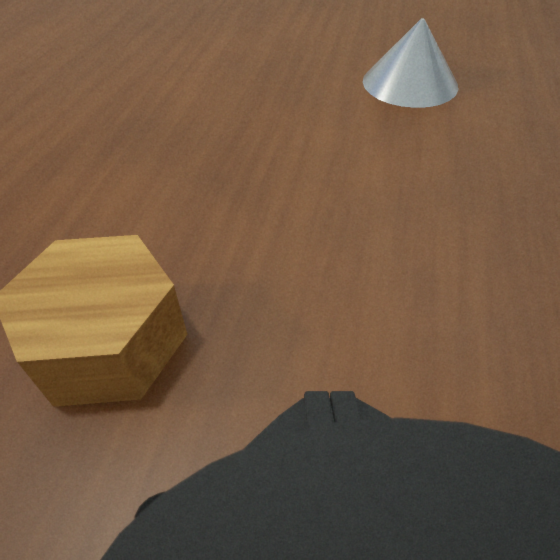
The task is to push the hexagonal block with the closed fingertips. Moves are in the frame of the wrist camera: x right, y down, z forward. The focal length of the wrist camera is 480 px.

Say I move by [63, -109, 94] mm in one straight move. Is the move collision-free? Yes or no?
Yes
